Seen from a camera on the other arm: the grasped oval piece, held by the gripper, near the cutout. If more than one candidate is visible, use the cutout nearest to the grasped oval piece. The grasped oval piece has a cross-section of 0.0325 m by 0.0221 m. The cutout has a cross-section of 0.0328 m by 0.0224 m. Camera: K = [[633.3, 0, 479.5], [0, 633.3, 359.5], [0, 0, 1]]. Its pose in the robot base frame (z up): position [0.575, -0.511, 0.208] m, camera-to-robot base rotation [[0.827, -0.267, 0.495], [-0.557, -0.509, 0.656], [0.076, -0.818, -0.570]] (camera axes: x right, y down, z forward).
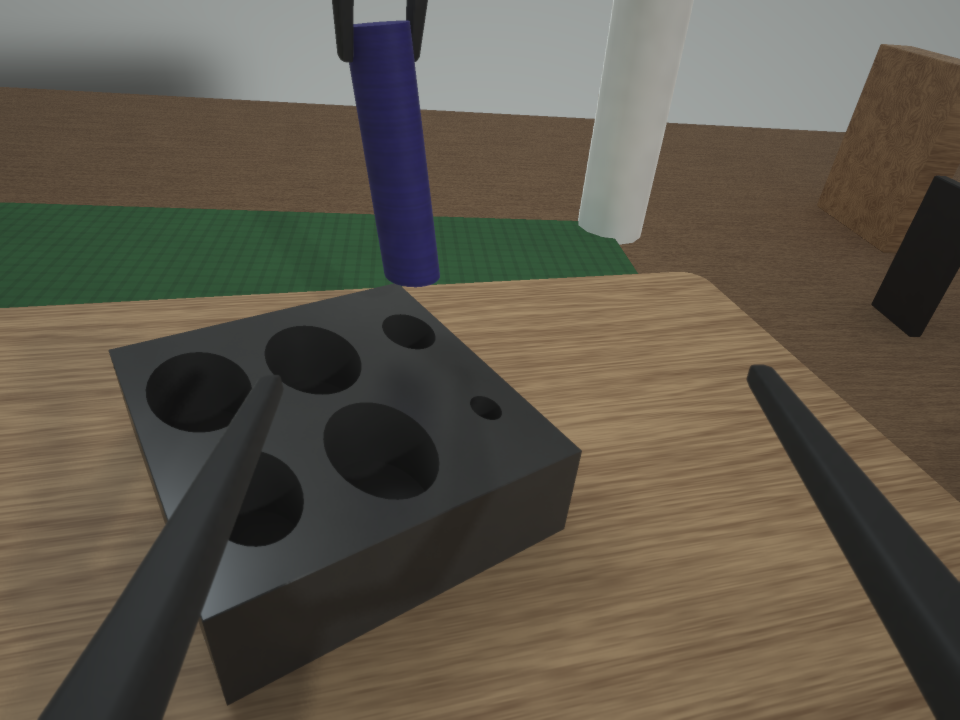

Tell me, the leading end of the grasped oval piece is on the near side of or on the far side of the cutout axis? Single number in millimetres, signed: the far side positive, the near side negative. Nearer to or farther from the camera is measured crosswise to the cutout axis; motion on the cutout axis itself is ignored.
-2
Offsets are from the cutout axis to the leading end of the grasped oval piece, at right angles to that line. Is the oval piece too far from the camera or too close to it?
Too close to the camera, by 2 mm.
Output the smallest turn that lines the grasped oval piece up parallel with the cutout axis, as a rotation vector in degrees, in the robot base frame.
[8, 5, 0]
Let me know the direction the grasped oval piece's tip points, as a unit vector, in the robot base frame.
[0.09, -0.14, -0.99]
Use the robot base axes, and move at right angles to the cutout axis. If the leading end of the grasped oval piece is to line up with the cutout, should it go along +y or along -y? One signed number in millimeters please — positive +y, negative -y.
2
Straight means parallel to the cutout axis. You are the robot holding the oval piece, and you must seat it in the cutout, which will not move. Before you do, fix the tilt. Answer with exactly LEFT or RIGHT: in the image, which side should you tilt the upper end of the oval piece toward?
RIGHT
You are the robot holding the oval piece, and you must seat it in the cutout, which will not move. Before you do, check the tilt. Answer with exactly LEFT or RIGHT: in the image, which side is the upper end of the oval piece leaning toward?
LEFT
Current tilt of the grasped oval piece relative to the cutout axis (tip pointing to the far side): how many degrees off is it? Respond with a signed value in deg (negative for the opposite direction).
-4.7
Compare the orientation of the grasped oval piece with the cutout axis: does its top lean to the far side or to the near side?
Far side
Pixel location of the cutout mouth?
x=408, y=331
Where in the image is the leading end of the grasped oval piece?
x=411, y=274
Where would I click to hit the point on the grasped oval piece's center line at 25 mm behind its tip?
x=404, y=219
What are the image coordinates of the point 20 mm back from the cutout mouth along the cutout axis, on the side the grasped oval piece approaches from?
x=409, y=294
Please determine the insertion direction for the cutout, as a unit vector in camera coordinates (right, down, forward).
[-0.08, 0.82, 0.57]
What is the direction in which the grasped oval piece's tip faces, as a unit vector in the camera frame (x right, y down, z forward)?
[0.08, 0.86, 0.51]
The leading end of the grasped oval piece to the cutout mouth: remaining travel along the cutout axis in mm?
31 mm
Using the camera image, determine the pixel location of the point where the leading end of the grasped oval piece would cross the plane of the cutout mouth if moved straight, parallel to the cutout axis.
x=410, y=333
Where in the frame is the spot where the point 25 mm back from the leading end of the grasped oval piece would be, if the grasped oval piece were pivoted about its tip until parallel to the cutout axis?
x=412, y=220
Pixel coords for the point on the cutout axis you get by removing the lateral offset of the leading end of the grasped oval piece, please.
x=409, y=271
